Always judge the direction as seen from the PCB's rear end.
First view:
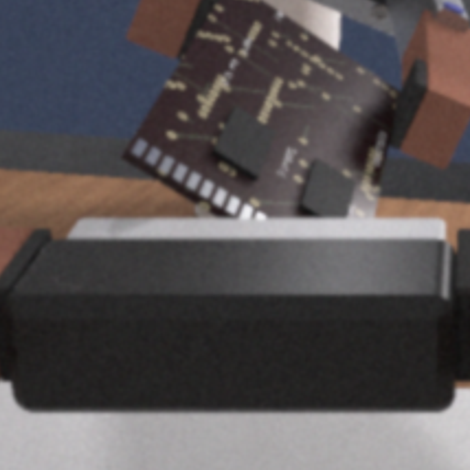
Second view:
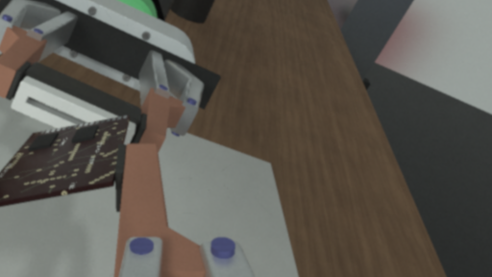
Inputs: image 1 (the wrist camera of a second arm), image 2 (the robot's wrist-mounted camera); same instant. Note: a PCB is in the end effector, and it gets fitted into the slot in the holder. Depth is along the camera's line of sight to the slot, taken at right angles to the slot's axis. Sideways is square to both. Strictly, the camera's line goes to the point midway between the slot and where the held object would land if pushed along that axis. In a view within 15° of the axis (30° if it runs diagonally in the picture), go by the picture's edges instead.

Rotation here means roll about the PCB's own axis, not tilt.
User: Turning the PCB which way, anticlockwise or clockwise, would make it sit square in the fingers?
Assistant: Clockwise
